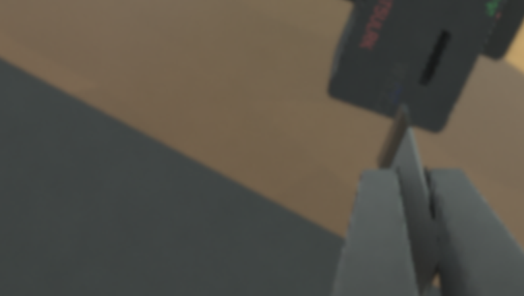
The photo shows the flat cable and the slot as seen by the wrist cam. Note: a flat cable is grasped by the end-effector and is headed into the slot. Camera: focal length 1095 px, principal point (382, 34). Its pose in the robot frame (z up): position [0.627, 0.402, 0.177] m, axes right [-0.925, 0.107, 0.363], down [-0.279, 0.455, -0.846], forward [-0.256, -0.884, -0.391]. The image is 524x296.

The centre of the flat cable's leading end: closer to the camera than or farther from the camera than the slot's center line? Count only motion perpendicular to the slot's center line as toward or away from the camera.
farther
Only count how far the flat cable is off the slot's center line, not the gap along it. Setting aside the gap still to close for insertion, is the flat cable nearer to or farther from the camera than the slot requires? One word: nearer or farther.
farther
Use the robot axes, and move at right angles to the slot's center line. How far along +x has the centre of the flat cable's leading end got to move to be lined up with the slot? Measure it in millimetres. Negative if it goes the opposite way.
-5.4
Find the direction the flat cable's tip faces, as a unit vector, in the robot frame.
[-0.04, -1.00, -0.08]
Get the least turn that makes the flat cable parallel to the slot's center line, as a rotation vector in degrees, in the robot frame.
[-9, 1, -5]
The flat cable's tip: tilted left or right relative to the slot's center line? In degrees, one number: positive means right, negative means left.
-8
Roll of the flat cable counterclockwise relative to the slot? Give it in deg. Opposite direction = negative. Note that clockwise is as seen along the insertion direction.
-1
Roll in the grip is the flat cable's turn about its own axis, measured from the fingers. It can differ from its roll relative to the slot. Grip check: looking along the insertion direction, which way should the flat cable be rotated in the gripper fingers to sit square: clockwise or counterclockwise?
Counterclockwise
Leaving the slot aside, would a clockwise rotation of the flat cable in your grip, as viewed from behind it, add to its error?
Yes
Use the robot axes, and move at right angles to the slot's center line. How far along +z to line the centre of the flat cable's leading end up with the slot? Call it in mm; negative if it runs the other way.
7.6
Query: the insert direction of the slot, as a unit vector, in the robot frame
[-0.14, -0.99, 0.08]
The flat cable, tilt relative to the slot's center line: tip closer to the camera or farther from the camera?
farther
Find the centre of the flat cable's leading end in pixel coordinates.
(391, 132)
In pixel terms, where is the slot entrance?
(434, 59)
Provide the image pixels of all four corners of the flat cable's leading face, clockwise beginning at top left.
(401, 102), (406, 104), (381, 161), (376, 159)
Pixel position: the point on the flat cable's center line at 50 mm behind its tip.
(425, 284)
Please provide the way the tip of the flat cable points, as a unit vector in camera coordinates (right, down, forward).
[-0.09, -0.37, 0.92]
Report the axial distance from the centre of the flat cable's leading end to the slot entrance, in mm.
19.7 mm
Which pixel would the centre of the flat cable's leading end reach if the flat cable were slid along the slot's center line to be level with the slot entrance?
(395, 80)
